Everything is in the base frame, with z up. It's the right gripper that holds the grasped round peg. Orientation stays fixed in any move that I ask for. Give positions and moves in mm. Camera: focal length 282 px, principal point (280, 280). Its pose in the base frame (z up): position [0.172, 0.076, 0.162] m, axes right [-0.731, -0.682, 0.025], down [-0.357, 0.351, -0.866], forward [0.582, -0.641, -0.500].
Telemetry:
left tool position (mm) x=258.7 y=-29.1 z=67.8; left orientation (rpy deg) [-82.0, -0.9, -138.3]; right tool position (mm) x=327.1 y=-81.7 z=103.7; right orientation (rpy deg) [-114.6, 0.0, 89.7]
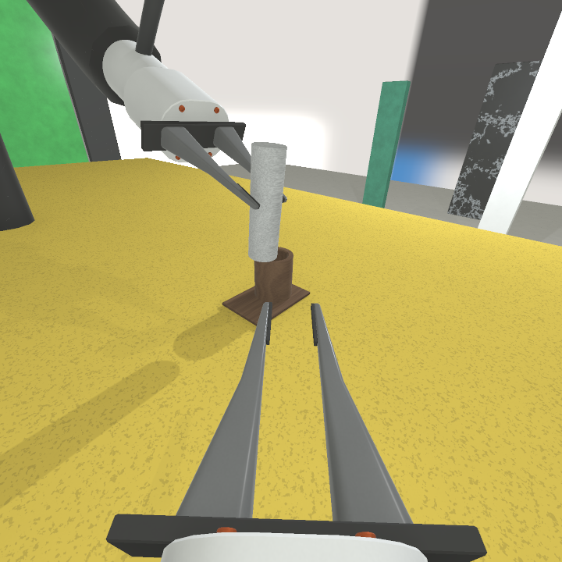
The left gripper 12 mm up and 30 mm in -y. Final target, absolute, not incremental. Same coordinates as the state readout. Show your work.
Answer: Now at x=258.7 y=-29.1 z=67.8
Move by x=0.0 y=-30.0 z=12.0
x: 258.7 + 0.0 = 258.7
y: -29.1 - 30.0 = -59.1
z: 67.8 + 12.0 = 79.8
Answer: x=258.7 y=-59.1 z=79.8
